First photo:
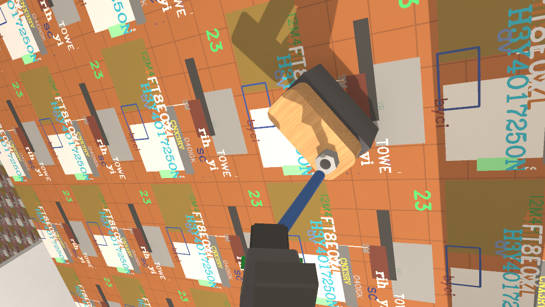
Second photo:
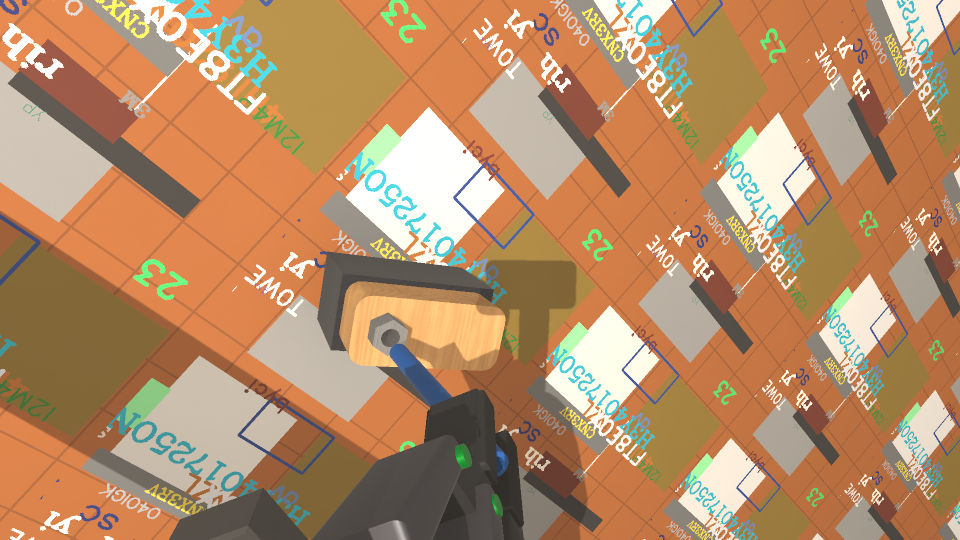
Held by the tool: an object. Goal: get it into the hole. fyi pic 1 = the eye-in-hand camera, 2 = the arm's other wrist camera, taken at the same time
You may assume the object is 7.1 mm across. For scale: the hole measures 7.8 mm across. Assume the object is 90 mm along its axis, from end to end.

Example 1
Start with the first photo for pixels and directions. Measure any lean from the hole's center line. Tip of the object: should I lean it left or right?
Left.
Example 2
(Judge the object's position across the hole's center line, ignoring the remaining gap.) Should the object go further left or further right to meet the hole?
left
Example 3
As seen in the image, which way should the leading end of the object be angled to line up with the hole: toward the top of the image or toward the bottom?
bottom
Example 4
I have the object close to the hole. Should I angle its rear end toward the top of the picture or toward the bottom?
Top
